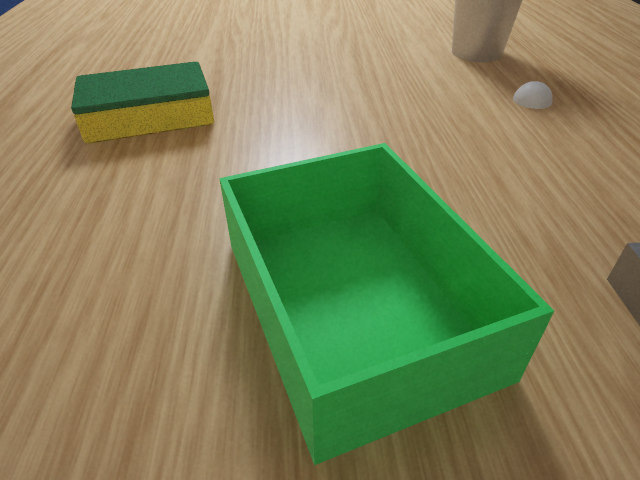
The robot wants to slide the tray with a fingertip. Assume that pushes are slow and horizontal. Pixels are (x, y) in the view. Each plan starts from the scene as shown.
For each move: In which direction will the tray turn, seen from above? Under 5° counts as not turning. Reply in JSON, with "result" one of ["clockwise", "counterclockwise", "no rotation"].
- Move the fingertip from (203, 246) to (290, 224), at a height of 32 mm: {"result": "clockwise"}
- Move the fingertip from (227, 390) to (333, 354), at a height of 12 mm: {"result": "counterclockwise"}
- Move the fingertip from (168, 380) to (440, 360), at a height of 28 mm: {"result": "counterclockwise"}
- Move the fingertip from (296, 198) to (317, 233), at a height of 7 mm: {"result": "no rotation"}
